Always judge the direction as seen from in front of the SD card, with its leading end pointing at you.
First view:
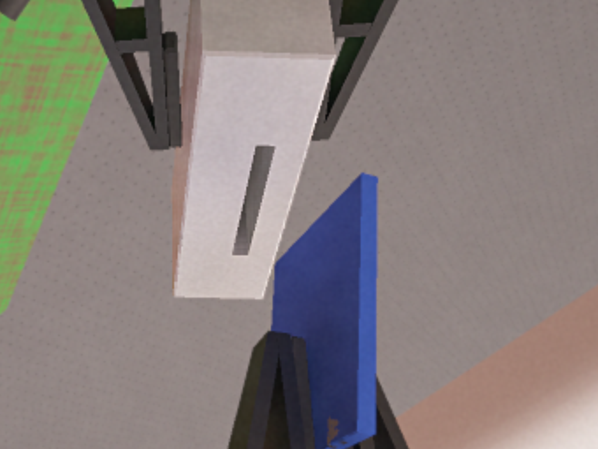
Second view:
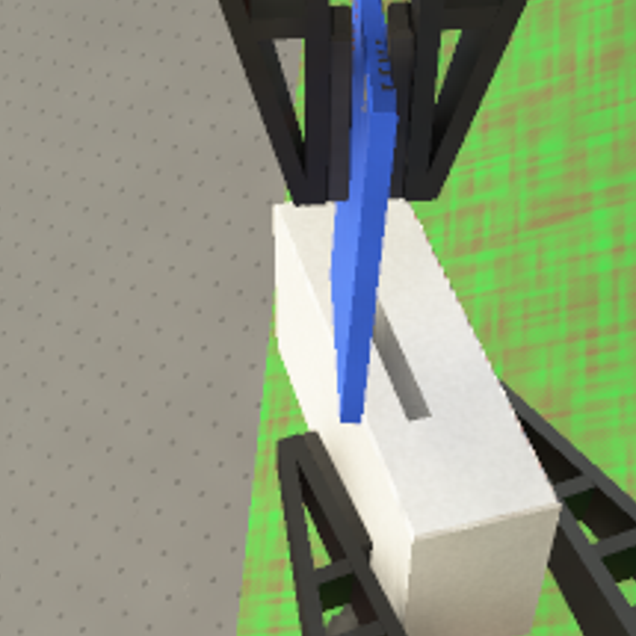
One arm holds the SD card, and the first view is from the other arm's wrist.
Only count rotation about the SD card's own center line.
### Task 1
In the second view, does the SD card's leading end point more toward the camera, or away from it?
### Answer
away
